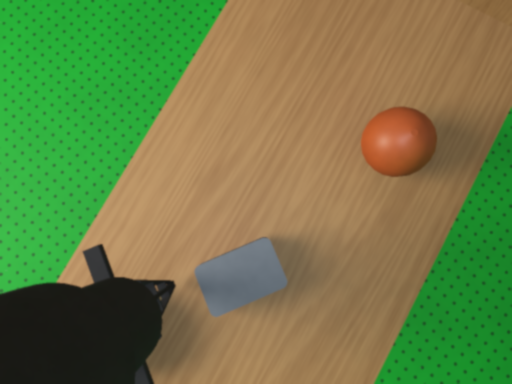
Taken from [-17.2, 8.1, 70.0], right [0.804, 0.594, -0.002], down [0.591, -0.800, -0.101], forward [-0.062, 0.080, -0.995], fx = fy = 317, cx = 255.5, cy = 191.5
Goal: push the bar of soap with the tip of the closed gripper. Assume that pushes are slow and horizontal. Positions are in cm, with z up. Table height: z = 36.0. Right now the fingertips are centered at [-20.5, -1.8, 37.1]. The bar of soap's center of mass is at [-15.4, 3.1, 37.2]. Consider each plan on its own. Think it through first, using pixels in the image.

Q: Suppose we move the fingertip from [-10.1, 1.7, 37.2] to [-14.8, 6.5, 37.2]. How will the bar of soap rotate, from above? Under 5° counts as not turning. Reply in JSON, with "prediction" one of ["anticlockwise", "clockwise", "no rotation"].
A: Center of mass: [241, 274]
Path: [275, 318] to [265, 251]
Looking along the push, its line passes 2.7 cm right of the center of mass.
Pushing on the right turns it counterclockwise.
Answer: {"prediction": "anticlockwise"}

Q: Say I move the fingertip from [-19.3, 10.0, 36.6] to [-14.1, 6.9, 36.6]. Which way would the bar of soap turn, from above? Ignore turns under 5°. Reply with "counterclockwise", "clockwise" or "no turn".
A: Center of mass: [241, 274]
Path: [250, 197] to [273, 251]
Looking along the push, its line passes 4.0 cm left of the center of mass.
Pushing on the left turns it clockwise.
Answer: clockwise

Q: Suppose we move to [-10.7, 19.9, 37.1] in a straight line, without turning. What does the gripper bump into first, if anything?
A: Path of the gripper's tip: [171, 284] to [373, 170]
Height above the table: 1.1 cm to 1.1 cm
After 2.5 cm, a finger hits the bar of soap at [195, 274].
Answer: The bar of soap

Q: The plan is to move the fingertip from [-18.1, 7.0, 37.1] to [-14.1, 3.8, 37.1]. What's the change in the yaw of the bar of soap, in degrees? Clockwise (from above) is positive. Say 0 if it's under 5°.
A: Center of mass: [241, 274]
Path: [243, 227] to [255, 276]
Looking along the push, its line passes 1.3 cm left of the center of mass.
Pushing on the left turns it clockwise.
Answer: 29

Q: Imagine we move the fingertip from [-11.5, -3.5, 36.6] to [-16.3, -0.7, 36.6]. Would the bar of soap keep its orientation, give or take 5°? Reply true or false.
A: Center of mass: [241, 274]
Path: [232, 351] to [212, 298]
Looking along the push, its line passes 3.8 cm left of the center of mass.
Pushing on the left turns it clockwise.
Answer: false
